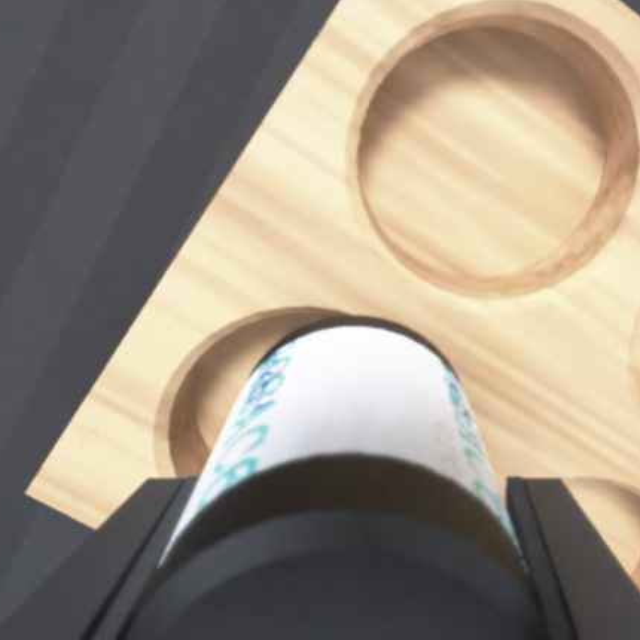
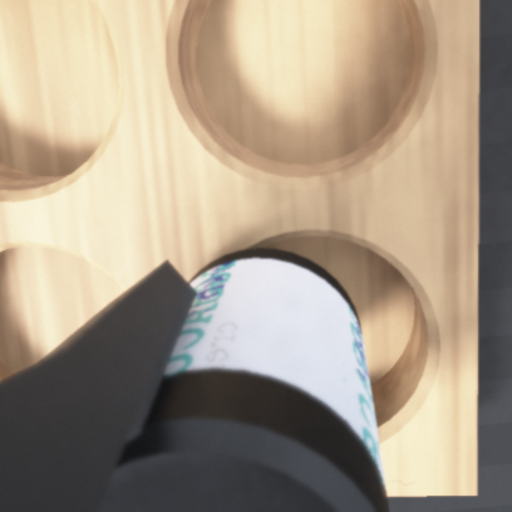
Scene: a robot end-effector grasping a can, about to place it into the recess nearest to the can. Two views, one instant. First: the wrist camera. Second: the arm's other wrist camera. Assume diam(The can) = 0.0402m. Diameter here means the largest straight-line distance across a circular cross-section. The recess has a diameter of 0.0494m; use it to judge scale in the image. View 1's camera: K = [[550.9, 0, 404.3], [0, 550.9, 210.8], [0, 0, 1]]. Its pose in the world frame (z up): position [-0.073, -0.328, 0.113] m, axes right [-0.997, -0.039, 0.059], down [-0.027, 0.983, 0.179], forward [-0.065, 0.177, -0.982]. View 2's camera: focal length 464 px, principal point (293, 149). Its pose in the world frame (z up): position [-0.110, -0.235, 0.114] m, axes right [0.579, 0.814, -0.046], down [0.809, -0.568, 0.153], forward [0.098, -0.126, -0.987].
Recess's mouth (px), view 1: (303, 445)
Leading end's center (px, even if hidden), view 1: (354, 418)
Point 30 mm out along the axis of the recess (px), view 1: (275, 585)
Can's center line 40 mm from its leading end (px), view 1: (344, 619)
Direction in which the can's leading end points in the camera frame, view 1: [-0.06, -0.16, 0.98]
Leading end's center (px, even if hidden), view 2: (266, 334)
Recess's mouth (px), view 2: (315, 348)
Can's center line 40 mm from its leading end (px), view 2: (229, 507)
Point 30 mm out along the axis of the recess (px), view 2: (315, 462)
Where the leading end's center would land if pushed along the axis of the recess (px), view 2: (266, 331)
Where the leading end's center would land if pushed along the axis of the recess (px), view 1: (354, 414)

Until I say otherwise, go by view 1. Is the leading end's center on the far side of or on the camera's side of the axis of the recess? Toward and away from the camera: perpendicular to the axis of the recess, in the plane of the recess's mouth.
Camera's side

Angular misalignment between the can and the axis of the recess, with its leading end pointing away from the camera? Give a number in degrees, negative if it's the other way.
1

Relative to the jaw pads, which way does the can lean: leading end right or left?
Left

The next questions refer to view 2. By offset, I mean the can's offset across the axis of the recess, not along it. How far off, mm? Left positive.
10.7 mm
